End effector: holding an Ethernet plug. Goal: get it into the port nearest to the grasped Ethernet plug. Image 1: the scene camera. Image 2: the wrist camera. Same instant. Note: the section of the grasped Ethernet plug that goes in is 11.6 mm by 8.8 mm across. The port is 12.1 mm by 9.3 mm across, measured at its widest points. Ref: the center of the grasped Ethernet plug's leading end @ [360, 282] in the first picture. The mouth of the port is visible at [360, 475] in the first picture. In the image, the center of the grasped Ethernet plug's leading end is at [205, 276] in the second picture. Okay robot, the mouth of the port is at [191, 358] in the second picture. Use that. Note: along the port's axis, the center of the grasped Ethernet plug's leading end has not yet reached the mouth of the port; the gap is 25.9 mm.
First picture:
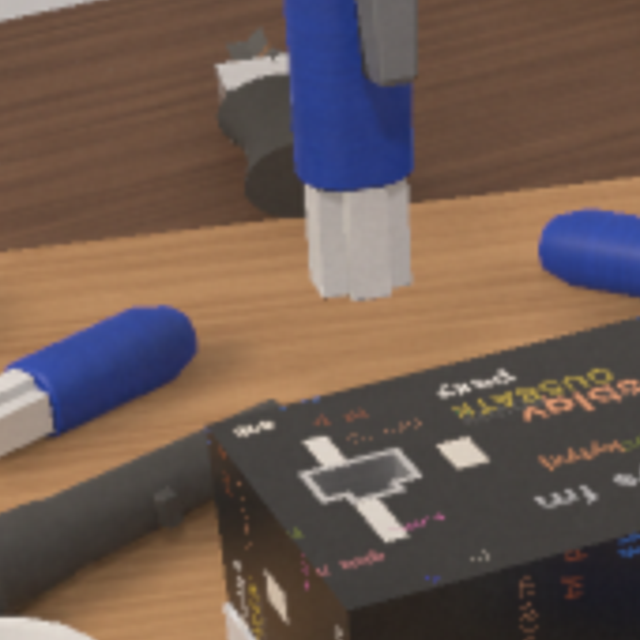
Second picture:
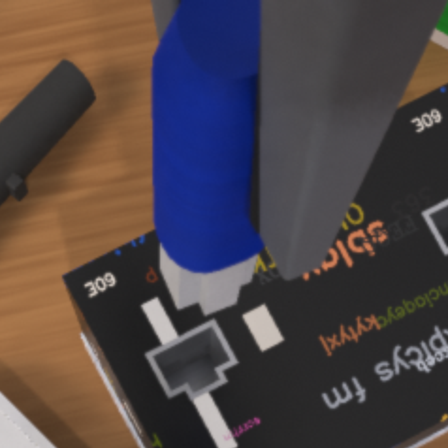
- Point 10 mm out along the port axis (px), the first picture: [353, 407]
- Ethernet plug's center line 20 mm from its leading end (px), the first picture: [353, 133]
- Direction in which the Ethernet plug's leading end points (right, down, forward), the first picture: [0.04, 0.83, 0.55]
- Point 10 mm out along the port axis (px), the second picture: [192, 338]
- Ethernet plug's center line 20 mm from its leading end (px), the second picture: [215, 201]
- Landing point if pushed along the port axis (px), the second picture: [201, 338]
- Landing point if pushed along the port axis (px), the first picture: [377, 461]
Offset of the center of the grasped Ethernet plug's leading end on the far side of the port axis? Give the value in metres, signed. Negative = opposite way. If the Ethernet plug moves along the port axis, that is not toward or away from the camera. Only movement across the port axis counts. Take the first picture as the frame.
+0.0032
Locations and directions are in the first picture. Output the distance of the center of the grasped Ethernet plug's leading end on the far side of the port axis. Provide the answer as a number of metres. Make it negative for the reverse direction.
+0.0032
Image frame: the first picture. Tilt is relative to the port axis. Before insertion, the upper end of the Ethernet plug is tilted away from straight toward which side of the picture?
Right
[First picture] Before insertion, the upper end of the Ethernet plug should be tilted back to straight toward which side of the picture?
Left
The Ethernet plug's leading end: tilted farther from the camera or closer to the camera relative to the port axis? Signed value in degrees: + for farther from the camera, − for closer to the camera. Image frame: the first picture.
0
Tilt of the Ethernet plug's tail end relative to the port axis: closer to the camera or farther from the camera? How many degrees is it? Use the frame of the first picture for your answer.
0°
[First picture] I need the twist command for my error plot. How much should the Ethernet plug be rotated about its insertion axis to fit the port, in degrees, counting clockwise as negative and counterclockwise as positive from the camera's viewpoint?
5°
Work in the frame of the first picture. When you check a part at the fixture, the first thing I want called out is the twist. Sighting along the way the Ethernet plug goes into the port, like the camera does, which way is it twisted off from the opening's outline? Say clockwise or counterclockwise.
clockwise
